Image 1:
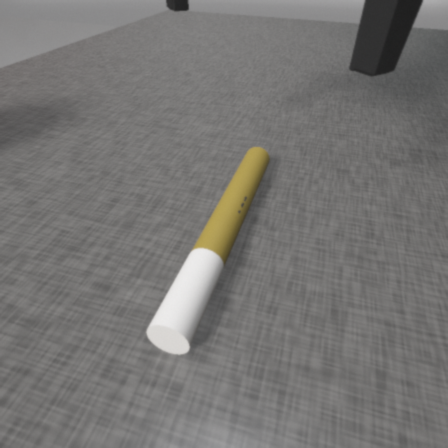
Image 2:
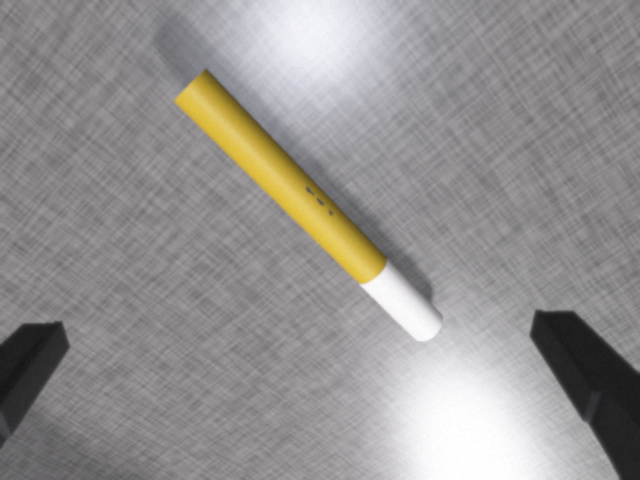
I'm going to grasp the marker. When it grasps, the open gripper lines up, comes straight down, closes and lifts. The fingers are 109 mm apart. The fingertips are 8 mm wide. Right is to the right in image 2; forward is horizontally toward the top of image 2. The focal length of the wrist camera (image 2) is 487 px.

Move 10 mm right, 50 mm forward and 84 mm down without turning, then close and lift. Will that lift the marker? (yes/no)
no

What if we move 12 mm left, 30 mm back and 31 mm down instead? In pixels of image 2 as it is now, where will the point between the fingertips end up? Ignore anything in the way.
(264, 342)

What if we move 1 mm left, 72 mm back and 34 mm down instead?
(304, 428)

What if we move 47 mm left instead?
(97, 330)

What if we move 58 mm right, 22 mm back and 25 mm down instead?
(492, 331)

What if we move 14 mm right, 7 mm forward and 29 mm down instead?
(352, 242)

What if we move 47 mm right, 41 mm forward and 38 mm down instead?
(474, 113)

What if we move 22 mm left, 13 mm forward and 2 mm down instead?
(200, 279)
